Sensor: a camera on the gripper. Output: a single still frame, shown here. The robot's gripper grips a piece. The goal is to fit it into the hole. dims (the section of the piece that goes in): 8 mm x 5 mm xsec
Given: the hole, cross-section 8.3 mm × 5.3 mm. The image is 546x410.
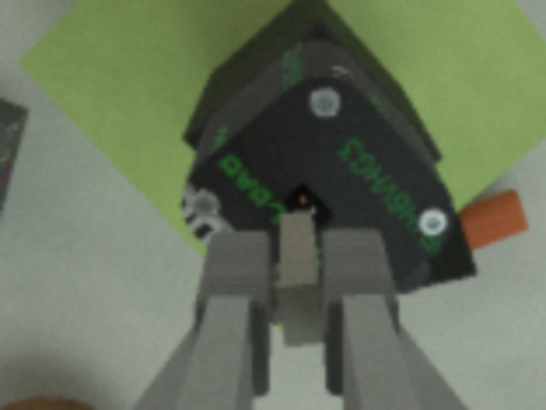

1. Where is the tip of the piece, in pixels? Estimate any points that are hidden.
[298, 234]
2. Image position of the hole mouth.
[308, 208]
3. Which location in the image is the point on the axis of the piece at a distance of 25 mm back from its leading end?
[300, 309]
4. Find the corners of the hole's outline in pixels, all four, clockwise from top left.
[279, 201], [303, 181], [336, 215], [312, 235]
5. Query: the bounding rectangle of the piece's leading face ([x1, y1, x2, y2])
[280, 210, 316, 257]
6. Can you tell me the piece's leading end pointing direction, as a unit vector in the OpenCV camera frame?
[-0.01, -0.21, 0.98]
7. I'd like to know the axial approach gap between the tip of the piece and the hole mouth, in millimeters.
4.9 mm
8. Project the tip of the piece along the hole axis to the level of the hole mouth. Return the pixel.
[298, 222]
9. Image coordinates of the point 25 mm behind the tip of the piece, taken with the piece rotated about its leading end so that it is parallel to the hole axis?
[300, 308]
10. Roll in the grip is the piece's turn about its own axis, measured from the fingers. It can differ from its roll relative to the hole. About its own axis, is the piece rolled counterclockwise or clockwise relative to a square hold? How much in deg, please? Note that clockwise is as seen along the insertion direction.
counterclockwise, 7°
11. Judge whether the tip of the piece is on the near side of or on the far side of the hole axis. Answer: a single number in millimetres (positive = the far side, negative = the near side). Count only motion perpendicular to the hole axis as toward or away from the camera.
+2.5
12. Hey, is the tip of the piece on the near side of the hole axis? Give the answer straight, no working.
no
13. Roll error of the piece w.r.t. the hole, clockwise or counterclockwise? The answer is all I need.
clockwise
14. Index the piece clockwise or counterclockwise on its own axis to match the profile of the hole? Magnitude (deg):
counterclockwise, 34°
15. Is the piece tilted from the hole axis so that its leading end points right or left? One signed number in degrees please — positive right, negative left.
0
